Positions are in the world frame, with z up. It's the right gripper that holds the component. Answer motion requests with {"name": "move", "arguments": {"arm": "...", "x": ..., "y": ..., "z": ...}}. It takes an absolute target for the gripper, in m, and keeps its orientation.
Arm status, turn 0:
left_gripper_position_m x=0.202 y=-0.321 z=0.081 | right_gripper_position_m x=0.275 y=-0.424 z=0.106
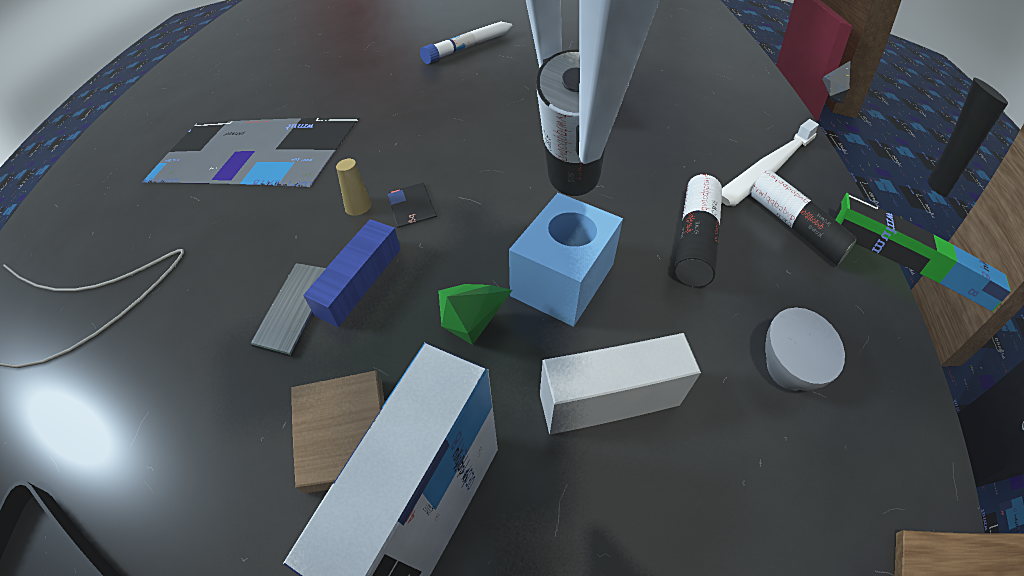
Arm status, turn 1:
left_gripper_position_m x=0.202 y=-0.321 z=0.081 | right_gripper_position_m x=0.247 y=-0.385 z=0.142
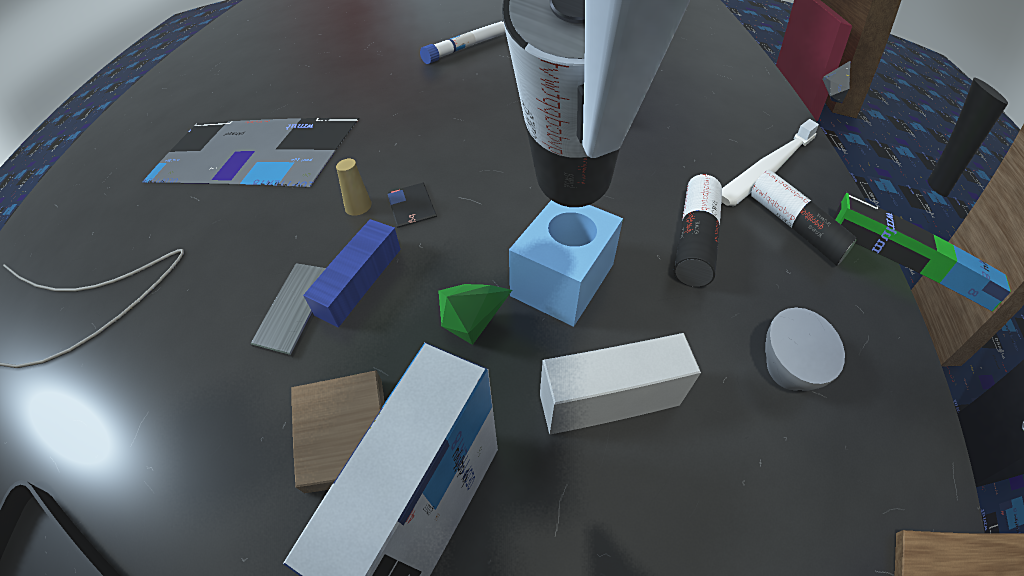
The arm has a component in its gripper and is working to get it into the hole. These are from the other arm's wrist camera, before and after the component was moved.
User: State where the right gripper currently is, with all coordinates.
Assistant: x=0.247 y=-0.385 z=0.142
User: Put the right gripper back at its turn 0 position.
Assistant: {"name": "move", "arguments": {"arm": "right", "x": 0.275, "y": -0.424, "z": 0.106}}
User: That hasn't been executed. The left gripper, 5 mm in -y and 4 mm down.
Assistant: {"name": "move", "arguments": {"arm": "left", "x": 0.202, "y": -0.326, "z": 0.077}}
